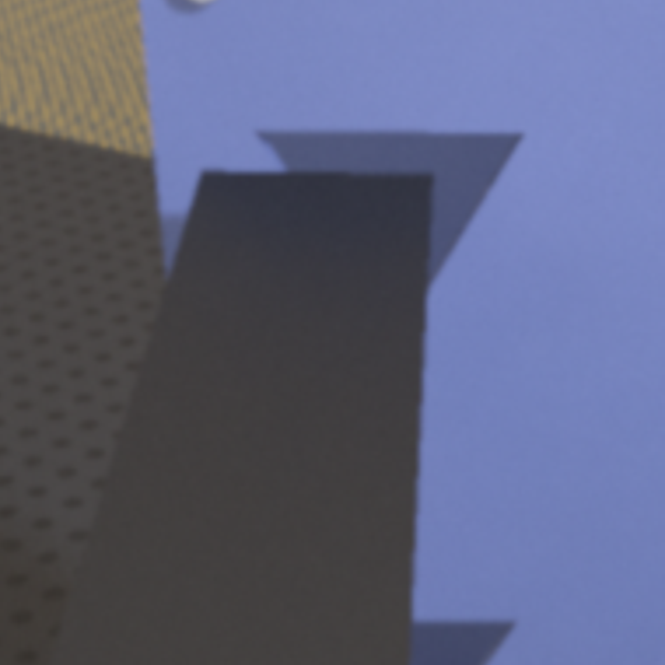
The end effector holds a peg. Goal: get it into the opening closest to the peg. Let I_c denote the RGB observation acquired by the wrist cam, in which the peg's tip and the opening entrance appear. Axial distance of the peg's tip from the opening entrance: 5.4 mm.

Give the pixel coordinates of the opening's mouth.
(391, 205)
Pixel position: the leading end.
(320, 230)
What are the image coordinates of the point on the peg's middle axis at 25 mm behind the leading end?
(298, 365)
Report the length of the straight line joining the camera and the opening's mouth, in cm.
17.5 cm
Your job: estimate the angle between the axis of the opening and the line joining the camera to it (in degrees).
22
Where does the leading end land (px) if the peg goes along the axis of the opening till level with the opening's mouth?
(324, 207)
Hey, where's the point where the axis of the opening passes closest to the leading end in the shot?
(390, 228)
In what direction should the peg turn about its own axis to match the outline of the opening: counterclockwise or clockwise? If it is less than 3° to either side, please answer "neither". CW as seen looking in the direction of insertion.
neither
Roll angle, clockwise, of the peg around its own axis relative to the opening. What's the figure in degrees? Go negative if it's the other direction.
1
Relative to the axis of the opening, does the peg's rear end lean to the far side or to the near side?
far side
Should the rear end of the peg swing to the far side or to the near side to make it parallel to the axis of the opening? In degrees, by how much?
2° to the near side
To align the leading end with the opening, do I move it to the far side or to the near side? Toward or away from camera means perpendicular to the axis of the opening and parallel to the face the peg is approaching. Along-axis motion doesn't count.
near side
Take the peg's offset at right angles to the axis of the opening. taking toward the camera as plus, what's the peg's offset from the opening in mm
-1.0 mm
